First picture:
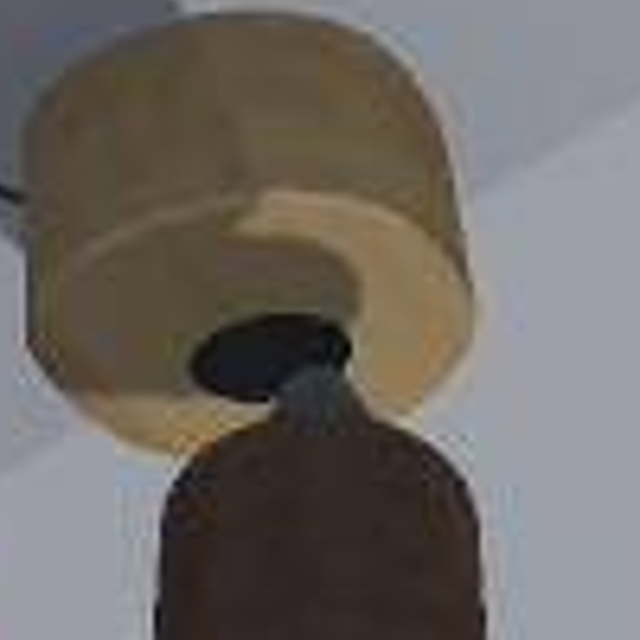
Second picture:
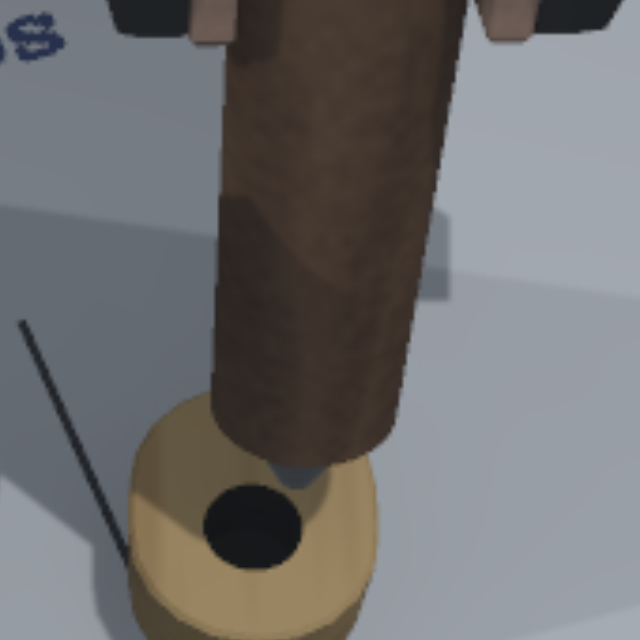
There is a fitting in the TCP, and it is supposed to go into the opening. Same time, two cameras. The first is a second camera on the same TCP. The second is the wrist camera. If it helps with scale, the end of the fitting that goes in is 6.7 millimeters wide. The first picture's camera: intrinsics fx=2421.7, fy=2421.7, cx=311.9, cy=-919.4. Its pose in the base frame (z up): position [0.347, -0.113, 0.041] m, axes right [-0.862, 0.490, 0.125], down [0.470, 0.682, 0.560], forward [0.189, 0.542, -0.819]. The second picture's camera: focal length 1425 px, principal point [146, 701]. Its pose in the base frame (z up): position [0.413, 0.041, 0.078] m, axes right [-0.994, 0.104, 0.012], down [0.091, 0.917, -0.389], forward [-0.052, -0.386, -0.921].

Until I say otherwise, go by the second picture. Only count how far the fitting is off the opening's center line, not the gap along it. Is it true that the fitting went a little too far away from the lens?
Yes
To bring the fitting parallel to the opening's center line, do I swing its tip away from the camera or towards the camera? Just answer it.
away
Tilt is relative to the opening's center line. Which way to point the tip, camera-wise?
Away from the camera.
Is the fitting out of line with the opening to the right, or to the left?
right
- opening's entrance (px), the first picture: [271, 358]
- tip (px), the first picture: [319, 388]
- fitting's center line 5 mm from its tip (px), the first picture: [319, 488]
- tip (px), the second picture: [295, 477]
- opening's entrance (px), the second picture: [253, 526]
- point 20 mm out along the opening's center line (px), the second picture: [278, 370]
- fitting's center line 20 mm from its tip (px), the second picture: [320, 245]
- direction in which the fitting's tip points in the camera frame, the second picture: [0.00, 0.62, 0.78]
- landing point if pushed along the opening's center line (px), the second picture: [291, 500]
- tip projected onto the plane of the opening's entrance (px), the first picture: [309, 314]
